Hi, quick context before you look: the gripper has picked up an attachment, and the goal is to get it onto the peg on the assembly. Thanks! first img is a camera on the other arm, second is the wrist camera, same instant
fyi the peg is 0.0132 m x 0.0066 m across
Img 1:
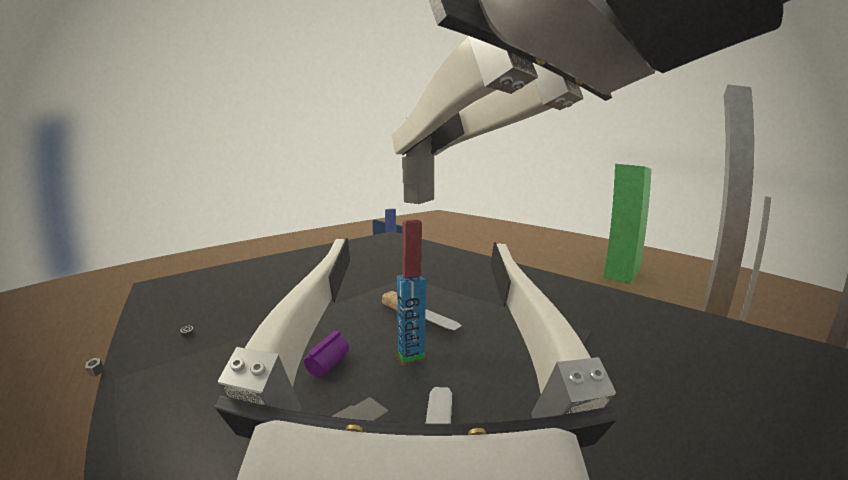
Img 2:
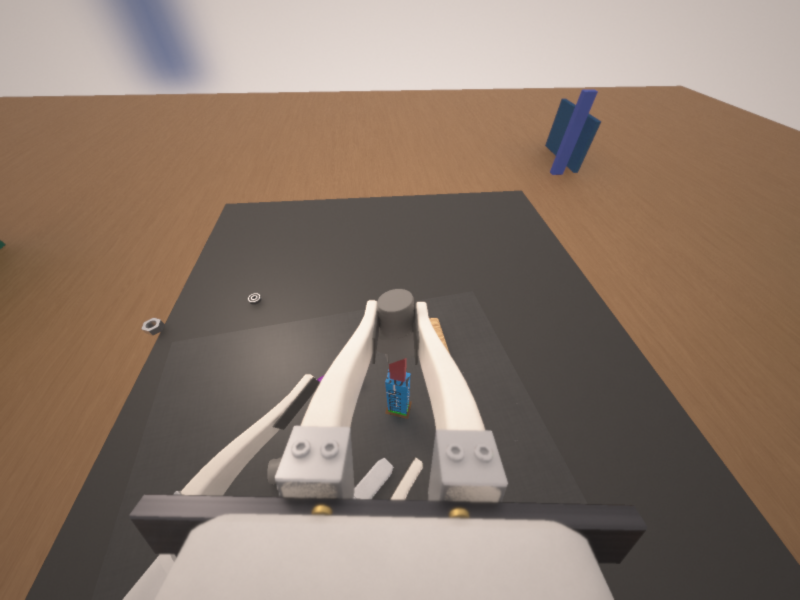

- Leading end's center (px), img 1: (419, 201)
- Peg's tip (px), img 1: (412, 219)
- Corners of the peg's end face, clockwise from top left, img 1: (405, 219), (417, 218), (419, 219), (406, 220)
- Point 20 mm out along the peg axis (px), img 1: (412, 193)
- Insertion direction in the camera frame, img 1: [-0.02, 0.95, 0.30]
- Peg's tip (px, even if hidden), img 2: (397, 352)
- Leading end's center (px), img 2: (398, 351)
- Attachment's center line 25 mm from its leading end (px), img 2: (397, 332)
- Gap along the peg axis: 15.2 mm
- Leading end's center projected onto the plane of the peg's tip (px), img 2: (399, 361)
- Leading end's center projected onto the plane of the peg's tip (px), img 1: (418, 221)
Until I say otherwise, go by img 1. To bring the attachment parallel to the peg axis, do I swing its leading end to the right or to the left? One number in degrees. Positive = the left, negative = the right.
1.6
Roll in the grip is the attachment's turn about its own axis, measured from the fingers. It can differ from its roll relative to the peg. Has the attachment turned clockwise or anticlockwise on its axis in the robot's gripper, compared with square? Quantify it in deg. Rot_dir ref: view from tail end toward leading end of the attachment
21.3° anticlockwise
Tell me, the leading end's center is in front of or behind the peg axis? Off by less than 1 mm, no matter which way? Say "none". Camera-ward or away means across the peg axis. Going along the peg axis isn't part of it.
In front
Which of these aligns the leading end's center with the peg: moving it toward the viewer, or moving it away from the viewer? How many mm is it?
5.0 mm away
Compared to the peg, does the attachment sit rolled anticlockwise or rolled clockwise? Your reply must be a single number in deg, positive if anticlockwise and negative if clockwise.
33.5
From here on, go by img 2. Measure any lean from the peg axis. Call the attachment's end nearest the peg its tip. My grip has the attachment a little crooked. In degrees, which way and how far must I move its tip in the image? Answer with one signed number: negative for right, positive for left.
1.7°
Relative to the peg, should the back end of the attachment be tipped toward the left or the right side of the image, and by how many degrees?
Toward the right side, 1.7 degrees
